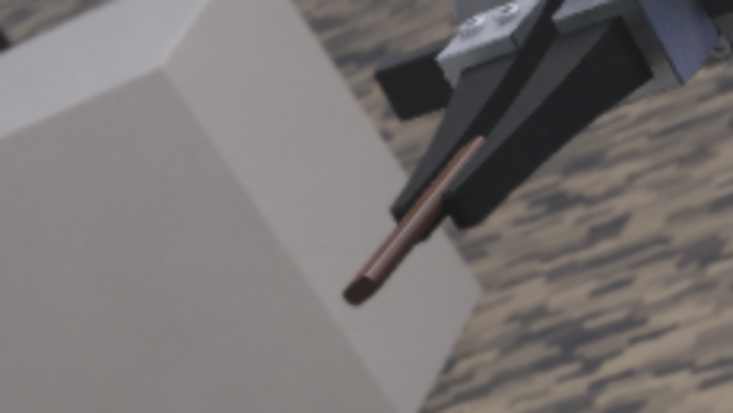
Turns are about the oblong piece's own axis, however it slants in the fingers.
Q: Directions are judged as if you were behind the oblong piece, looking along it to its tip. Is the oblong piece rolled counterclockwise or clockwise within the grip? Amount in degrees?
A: 17° clockwise
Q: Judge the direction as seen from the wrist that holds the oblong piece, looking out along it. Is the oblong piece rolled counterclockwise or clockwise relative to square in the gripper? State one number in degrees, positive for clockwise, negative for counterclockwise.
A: 17
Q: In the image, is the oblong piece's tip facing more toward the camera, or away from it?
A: Toward
